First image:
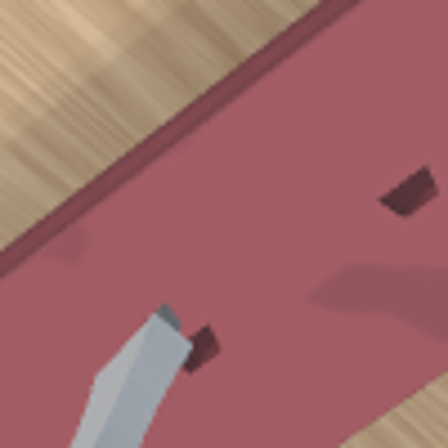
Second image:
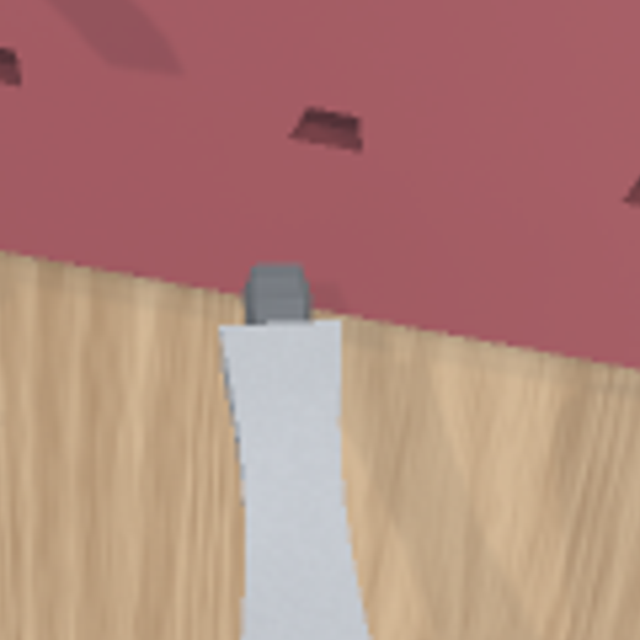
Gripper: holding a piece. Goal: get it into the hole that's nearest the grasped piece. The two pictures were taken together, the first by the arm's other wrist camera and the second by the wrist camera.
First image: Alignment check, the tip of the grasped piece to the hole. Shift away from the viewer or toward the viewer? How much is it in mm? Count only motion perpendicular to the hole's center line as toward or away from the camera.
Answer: Away, 9 mm
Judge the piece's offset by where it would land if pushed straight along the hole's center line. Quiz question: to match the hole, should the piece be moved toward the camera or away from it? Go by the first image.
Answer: Away from it
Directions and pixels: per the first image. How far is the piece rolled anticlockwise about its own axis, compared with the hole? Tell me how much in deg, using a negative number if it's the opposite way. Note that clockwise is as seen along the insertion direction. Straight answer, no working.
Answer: 12
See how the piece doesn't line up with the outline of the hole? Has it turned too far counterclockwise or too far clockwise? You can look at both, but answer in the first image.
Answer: counterclockwise
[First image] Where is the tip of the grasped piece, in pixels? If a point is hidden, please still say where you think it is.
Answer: [160, 326]
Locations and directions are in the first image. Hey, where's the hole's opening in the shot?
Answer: [196, 351]
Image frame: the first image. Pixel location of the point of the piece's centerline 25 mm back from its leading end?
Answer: [109, 436]
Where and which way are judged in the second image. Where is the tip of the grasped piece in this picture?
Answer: [276, 275]
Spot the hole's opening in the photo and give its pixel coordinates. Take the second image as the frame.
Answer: [329, 129]
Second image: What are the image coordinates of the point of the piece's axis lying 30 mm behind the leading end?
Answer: [296, 539]
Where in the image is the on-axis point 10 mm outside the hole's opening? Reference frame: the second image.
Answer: [325, 190]
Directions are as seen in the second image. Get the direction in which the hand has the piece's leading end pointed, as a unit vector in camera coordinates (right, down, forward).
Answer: [-0.07, -0.65, 0.76]
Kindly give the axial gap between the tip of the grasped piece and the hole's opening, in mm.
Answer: 12 mm
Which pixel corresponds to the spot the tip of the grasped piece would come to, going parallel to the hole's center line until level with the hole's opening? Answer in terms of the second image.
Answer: [283, 201]
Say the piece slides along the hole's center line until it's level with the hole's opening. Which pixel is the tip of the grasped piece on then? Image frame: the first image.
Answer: [163, 283]
